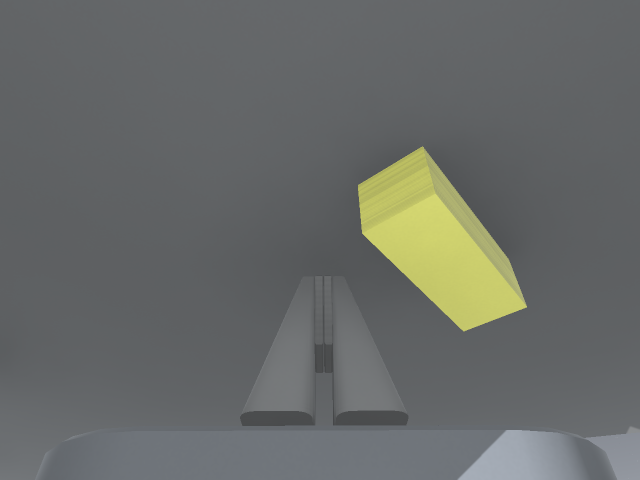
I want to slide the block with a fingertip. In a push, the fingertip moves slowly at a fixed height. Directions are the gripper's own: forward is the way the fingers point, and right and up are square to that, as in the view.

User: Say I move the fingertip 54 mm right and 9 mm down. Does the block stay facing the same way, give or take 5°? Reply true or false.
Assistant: false

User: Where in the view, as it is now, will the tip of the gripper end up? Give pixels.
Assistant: [483, 306]

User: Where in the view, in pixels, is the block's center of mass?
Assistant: [445, 248]

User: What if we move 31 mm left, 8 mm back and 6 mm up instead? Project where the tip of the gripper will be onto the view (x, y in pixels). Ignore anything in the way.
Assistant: [221, 299]

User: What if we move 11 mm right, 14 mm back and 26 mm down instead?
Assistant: [357, 369]

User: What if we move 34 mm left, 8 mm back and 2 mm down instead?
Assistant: [214, 316]
